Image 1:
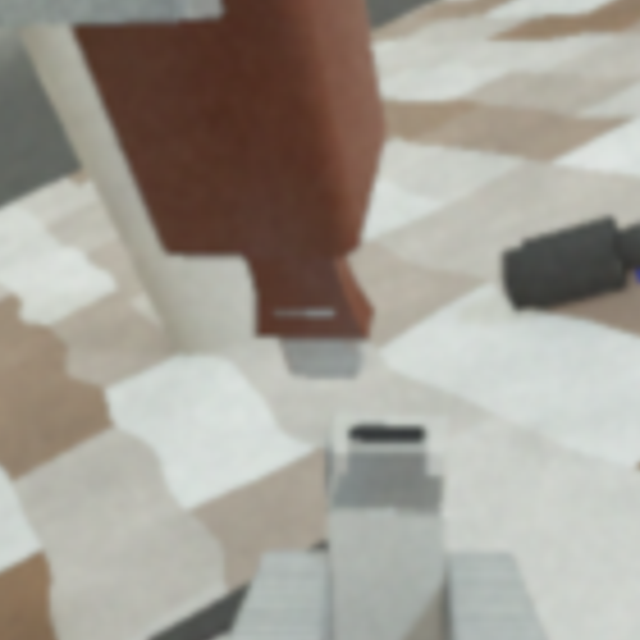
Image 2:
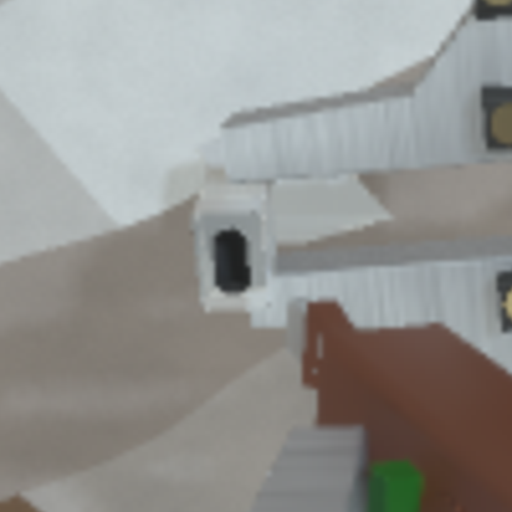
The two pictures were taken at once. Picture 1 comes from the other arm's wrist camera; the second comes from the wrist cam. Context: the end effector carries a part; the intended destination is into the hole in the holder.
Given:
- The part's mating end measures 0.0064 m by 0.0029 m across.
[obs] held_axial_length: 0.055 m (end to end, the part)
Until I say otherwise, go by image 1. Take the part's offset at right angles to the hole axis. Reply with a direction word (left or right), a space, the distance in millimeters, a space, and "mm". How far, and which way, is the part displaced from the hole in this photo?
left 5 mm
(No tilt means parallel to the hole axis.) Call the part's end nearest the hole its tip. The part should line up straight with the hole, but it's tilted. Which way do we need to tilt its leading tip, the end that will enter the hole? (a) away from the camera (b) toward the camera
b
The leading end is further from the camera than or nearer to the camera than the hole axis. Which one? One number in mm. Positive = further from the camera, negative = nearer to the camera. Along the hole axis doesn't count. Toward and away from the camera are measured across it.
-7
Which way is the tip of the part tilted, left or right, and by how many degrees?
Right, 9 degrees
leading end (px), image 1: [326, 365]
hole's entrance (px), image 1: [387, 433]
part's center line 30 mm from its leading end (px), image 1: [232, 36]
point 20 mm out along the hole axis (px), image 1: [384, 212]
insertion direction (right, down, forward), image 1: [0.00, 0.82, 0.57]
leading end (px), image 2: [297, 324]
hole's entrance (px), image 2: [231, 261]
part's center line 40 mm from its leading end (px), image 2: [503, 500]
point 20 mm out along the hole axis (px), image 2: [219, 319]
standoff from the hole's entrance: 10 mm
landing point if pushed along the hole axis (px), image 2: [299, 297]
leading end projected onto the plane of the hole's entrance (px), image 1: [331, 468]
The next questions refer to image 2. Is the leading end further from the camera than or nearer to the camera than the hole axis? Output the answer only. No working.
further
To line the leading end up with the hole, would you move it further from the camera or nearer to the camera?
nearer
